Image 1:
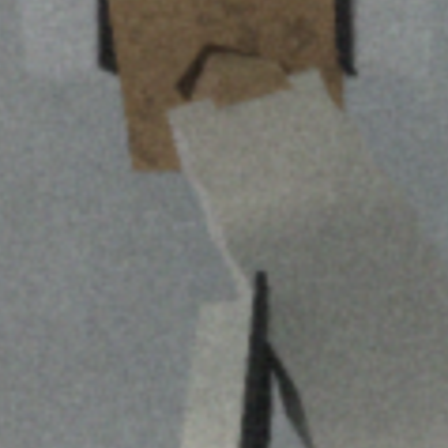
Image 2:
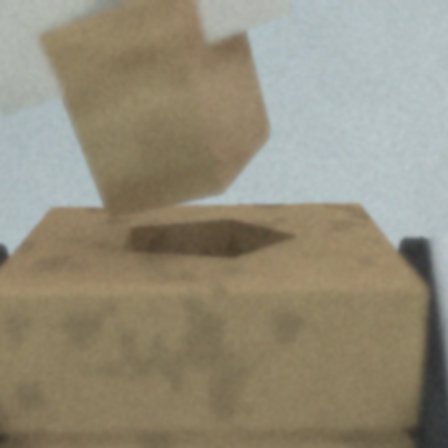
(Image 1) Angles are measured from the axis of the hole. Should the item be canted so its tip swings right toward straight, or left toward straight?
Right
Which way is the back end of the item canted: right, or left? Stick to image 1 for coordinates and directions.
It's canted right.
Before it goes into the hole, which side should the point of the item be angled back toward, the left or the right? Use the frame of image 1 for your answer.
It should be angled back toward the right.
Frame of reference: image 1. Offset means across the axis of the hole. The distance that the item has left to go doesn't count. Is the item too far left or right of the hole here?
right
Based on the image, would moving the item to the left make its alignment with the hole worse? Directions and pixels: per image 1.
No
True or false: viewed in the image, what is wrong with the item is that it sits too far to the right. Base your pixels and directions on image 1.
True
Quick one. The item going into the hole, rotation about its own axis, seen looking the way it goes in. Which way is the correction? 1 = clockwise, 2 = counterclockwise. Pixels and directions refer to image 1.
1
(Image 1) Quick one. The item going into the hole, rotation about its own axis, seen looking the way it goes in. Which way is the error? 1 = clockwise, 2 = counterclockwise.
2
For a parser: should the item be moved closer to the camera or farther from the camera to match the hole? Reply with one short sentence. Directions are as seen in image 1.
It should be moved farther from the camera.
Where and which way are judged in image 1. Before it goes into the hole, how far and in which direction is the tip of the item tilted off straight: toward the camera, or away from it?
16° away from the camera
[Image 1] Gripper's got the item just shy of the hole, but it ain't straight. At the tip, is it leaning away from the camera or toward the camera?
Away
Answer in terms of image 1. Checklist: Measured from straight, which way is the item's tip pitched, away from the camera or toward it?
The tip is pitched 16° away from the camera.
